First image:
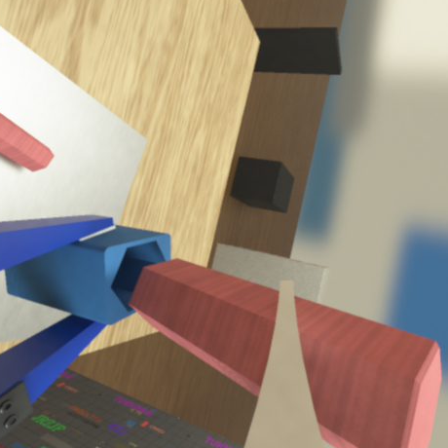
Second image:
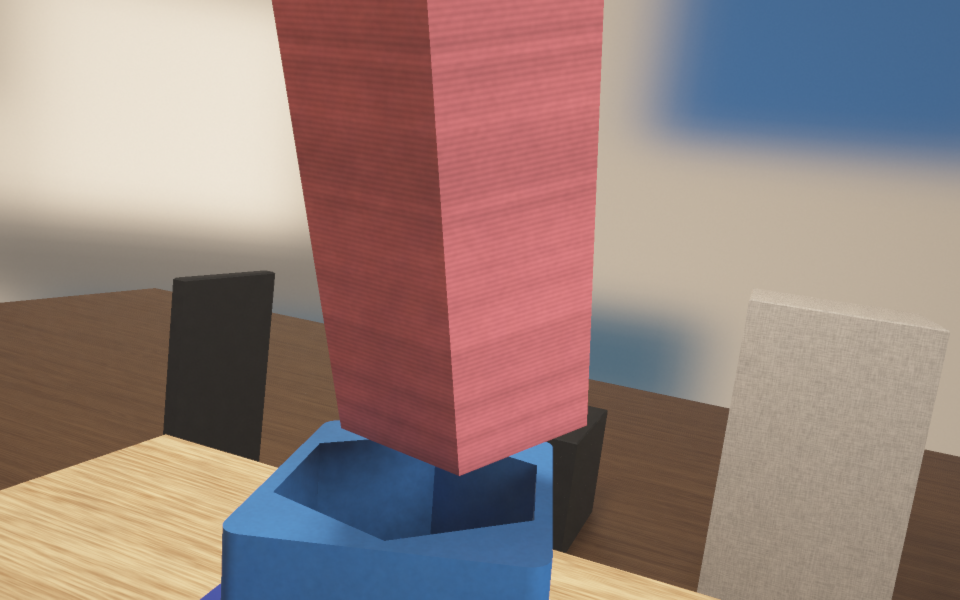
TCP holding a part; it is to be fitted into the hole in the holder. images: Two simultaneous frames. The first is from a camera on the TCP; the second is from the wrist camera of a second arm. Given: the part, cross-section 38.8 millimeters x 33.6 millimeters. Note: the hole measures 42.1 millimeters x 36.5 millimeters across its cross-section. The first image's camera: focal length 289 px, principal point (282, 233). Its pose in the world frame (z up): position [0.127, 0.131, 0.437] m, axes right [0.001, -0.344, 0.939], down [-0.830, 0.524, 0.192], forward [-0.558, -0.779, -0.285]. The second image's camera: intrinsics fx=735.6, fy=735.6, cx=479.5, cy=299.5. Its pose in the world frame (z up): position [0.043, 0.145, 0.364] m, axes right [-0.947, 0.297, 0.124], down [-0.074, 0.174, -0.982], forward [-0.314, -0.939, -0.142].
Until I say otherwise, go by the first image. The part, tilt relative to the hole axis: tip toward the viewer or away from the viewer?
away
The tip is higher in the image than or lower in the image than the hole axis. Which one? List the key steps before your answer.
Tip at (163, 290), hole at (142, 275)
Gap along the axis ≈ 13.9 mm
Pushed straight in, it lands at (143, 285)
Its miss has a component of 10.5 px toward the bottom of the picture
Scale that way ≈ 1.82 px/mm
Offset = 10.5 / 1.82 = 5.8 mm
=> lower
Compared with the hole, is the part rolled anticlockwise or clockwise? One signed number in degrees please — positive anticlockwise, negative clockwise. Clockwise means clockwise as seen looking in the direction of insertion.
4
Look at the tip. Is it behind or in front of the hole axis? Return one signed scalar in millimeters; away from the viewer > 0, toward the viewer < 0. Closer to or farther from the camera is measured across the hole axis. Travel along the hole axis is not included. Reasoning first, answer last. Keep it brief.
The first image: tip at (163, 290), hole at (142, 275)
The second image: tip at (466, 391), hole at (415, 477)
Let g be the gap along the axis, d the offset away from the first image's camera, and s the offset downward in the first image
s ≈ 5.7 mm
In the first image it looks 12.8 mm out along the axis: 0.76 g + 0.65 d - 0.01 s = 12.8
In the second image it looks 6.8 mm across the axis (right is positive): 0.6 d + 0.8 s = 6.8
Solving: g = 13.7 mm, d = 3.7 mm
=> 3.7
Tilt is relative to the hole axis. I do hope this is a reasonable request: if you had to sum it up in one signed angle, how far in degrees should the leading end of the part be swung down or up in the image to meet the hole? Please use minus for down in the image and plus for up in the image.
-6°
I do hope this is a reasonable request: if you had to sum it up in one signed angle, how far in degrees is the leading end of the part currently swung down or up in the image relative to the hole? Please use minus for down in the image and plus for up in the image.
+6°
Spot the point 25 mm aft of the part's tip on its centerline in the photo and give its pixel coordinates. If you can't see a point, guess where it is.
(188, 302)
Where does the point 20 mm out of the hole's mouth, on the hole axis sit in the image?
(171, 281)
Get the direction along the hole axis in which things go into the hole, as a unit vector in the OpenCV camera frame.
[-0.94, -0.14, 0.30]
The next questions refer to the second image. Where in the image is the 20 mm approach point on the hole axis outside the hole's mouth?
(423, 348)
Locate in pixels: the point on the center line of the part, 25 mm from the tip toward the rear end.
(457, 238)
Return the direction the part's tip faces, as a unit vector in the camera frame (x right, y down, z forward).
[0.04, 0.88, 0.48]
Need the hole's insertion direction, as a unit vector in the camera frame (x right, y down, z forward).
[-0.07, 0.99, 0.14]
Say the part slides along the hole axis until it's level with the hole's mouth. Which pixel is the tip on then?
(460, 480)
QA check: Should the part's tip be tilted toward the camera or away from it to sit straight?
The tip should be tilted 21° toward the camera.
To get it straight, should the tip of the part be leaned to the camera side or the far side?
Lean it 21° to the camera side.
